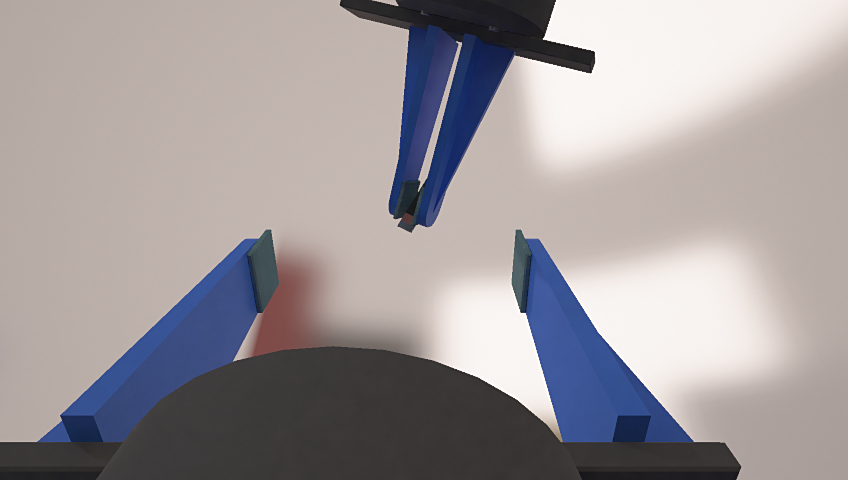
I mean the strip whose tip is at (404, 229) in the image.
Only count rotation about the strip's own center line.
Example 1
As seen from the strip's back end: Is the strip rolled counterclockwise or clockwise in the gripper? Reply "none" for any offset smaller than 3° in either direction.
counterclockwise
